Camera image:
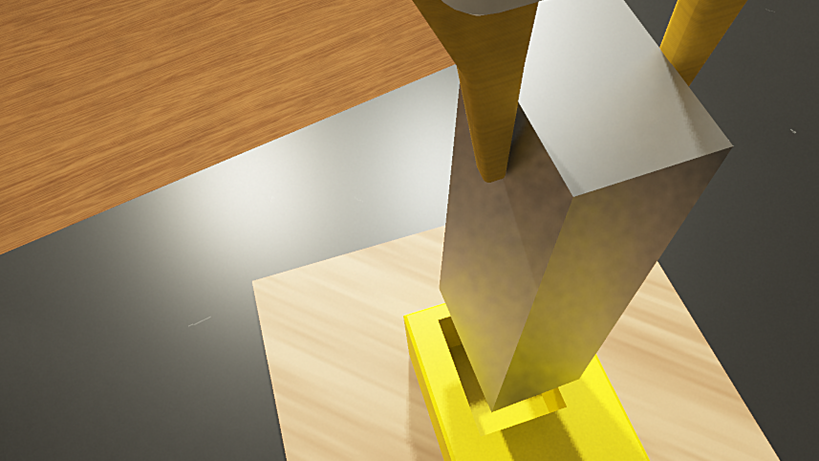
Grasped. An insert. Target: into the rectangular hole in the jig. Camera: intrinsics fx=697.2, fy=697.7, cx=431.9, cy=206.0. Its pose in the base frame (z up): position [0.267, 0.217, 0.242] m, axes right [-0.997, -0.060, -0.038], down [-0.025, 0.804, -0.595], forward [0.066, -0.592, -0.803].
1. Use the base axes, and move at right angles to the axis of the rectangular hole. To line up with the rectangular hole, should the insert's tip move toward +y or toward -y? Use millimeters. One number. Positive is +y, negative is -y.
1
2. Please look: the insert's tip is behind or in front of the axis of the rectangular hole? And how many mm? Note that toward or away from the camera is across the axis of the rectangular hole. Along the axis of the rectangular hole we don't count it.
Behind, 1 mm
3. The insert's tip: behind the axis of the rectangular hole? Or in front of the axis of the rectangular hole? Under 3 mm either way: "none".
none
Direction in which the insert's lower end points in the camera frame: [-0.04, 0.53, 0.85]
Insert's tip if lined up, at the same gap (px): (502, 334)
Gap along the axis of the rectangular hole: 19 mm
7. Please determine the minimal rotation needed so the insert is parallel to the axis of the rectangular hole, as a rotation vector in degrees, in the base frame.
[4, 4, 0]
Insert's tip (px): (506, 332)
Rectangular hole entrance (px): (499, 361)
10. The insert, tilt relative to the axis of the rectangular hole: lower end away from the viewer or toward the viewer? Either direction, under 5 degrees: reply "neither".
neither
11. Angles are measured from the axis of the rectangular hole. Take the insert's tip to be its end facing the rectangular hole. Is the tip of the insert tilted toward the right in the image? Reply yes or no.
no
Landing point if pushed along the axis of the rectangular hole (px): (503, 359)
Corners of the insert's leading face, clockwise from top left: (438, 288), (520, 261), (579, 379), (491, 412)
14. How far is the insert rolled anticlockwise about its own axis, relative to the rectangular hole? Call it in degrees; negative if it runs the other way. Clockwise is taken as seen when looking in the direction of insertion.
3
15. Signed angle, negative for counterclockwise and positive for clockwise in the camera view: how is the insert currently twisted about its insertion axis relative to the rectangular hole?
-3°
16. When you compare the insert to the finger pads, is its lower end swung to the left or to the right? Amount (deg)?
Left, 2 degrees
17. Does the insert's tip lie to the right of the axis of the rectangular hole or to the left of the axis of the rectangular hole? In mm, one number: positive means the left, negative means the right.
-1
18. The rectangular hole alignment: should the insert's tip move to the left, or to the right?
Left
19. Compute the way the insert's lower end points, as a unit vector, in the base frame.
[0.08, -0.07, -0.99]
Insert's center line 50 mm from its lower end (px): (533, 251)
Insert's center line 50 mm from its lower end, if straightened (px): (516, 237)
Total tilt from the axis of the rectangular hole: 6 degrees
